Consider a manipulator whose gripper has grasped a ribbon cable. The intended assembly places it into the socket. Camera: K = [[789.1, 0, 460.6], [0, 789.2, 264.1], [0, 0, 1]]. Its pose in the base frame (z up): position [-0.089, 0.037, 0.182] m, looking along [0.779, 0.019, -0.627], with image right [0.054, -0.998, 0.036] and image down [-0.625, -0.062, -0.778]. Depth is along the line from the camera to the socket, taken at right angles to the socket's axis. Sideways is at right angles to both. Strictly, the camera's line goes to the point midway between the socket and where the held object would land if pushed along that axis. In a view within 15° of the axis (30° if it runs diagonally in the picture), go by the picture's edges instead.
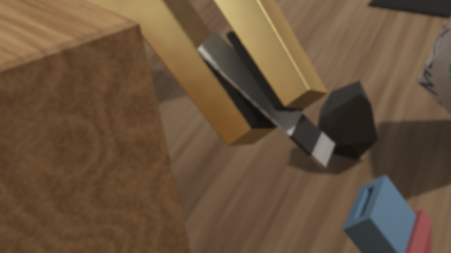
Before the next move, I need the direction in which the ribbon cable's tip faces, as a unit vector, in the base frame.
[-0.04, -0.69, -0.72]
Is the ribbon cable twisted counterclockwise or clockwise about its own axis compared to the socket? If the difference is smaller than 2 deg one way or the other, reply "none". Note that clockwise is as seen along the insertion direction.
counterclockwise
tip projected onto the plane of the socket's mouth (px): [358, 194]
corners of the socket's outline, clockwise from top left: [367, 188], [373, 185], [362, 214], [355, 218]
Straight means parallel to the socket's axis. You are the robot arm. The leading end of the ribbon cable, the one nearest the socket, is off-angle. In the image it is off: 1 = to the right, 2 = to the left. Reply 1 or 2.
1
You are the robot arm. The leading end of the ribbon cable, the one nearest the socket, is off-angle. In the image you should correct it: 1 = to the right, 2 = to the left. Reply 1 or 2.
2
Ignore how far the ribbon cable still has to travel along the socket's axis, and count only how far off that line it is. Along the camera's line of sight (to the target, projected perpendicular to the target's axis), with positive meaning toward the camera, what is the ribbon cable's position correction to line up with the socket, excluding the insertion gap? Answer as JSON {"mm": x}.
{"mm": 5.8}
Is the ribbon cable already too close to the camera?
No
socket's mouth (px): [364, 201]
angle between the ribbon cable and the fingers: 21 deg
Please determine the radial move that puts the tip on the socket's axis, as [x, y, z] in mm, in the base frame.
[-5.0, -2.2, 1.7]
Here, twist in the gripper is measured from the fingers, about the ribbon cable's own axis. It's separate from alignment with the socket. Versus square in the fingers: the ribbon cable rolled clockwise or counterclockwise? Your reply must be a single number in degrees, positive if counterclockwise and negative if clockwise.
-15
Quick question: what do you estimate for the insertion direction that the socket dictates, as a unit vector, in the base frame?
[-0.04, -0.55, -0.83]
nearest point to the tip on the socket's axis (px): [334, 162]
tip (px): [329, 156]
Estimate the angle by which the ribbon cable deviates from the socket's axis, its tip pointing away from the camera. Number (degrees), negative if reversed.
-5
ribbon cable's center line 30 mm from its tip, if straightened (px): [241, 43]
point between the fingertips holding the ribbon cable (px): [279, 118]
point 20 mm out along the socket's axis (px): [310, 131]
